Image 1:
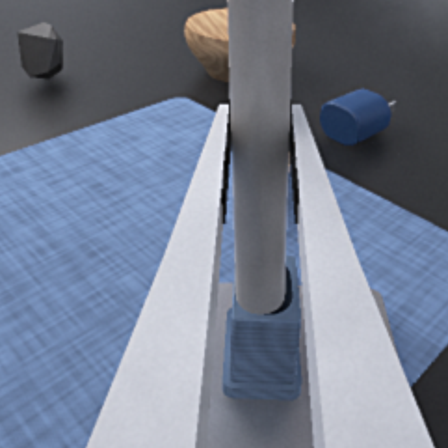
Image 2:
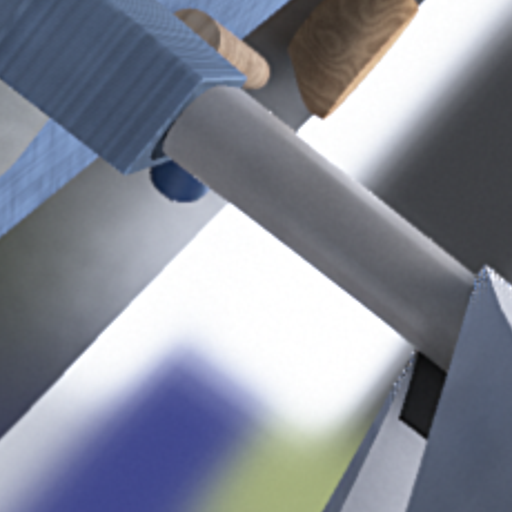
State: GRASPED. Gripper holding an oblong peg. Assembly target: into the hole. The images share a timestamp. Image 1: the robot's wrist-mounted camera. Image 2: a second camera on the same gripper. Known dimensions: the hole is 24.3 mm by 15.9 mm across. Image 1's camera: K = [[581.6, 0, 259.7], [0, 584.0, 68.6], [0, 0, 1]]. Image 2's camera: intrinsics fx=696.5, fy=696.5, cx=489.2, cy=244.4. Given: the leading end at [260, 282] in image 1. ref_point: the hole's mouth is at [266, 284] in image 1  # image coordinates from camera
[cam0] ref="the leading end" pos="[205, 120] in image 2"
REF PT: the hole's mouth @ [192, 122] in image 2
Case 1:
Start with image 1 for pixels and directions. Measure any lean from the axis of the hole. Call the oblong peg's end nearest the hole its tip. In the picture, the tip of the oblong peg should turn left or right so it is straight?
left

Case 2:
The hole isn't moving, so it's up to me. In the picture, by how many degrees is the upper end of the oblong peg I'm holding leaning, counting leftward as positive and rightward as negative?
2.6°

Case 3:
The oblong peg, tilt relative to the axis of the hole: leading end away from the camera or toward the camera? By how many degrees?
Away, 6.6°

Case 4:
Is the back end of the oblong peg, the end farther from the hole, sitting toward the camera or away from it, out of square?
Toward the camera
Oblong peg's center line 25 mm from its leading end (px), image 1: [260, 220]
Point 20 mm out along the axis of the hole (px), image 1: [270, 231]
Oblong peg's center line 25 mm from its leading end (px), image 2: [321, 211]
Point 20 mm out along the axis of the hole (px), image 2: [284, 197]
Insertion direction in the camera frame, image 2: [-0.73, -0.64, -0.23]
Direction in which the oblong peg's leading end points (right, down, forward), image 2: [-0.77, -0.62, -0.11]
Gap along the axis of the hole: 1.5 mm
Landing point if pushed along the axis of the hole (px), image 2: [198, 114]
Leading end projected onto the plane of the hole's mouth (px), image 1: [259, 286]
